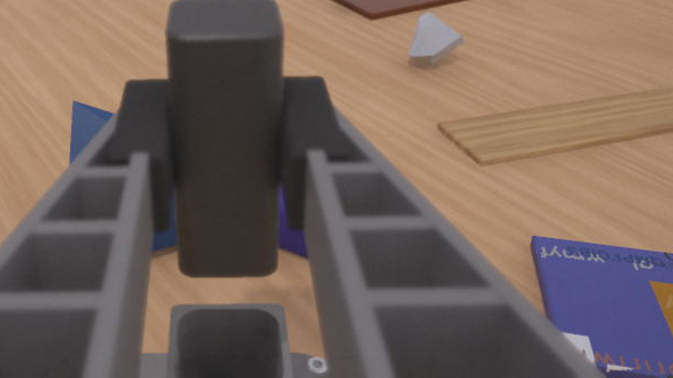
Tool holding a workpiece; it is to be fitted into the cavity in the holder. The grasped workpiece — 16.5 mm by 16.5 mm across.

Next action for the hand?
It's lined up and straight, so push it straight in.
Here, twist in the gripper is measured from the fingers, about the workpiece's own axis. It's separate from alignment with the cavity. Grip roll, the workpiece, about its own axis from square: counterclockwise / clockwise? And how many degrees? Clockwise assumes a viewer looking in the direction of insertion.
0 degrees
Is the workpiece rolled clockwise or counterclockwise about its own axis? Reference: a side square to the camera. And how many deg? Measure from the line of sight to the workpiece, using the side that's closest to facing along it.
counterclockwise, 1 degree
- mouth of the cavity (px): (228, 347)
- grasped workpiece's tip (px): (227, 246)
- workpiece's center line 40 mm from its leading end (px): (224, 29)
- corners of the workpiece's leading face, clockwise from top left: (183, 219), (269, 218), (276, 277), (179, 278)
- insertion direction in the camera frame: [0.03, 0.89, 0.46]
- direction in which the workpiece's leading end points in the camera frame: [0.03, 0.89, 0.46]
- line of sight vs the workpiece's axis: 51 degrees
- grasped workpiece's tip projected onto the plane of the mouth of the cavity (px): (228, 347)
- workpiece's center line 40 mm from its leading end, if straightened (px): (224, 29)
